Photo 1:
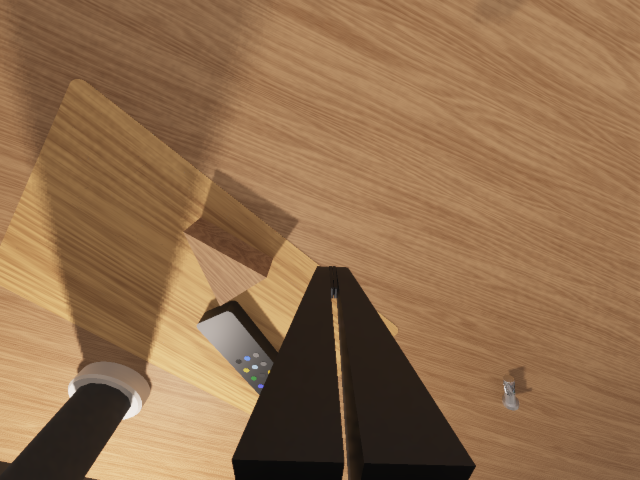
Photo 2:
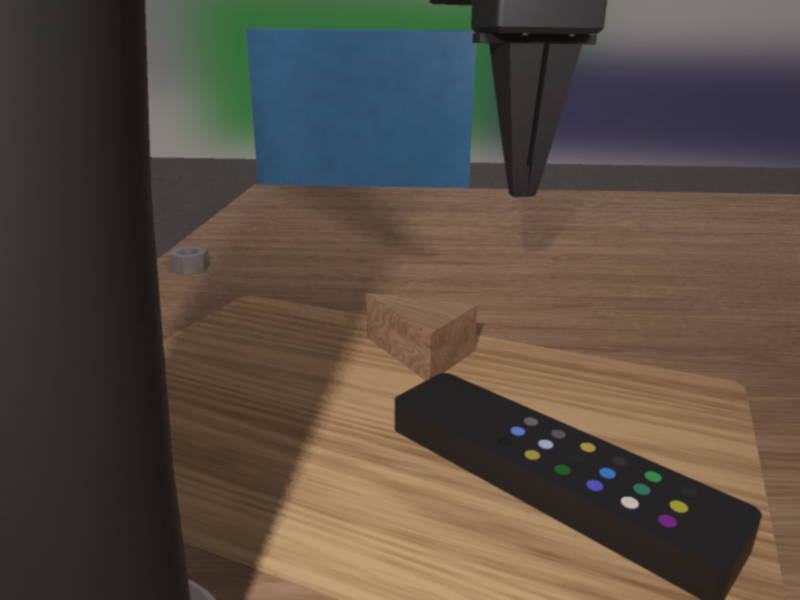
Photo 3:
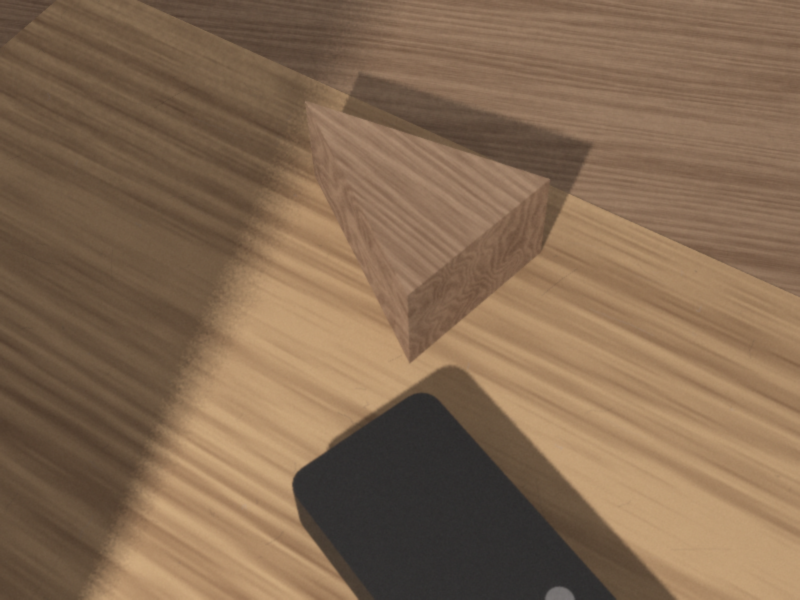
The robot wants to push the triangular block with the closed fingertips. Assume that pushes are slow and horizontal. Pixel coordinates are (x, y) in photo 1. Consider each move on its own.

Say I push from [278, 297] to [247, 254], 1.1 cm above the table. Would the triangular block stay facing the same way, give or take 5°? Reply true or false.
false

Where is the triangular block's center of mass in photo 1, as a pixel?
[230, 263]

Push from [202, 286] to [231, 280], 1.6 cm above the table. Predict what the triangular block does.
It slides, and turns counterclockwise by about 30° (seen from above).

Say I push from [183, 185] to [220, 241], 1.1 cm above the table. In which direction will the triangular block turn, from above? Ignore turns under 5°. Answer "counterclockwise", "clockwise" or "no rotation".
counterclockwise

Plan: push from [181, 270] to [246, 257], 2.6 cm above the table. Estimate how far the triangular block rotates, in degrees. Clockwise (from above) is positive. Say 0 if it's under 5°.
47

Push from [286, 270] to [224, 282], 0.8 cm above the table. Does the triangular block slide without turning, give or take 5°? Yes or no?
No

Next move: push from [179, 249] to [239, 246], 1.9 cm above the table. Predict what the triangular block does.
It slides, and turns clockwise by about 60° (seen from above).

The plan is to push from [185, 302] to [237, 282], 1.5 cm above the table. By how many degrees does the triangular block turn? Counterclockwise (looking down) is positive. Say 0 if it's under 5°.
34

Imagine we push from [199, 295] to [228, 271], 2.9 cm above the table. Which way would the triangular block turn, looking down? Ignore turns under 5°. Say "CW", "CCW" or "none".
CCW

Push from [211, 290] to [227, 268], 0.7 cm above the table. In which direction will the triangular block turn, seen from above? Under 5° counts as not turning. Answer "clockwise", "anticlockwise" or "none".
anticlockwise
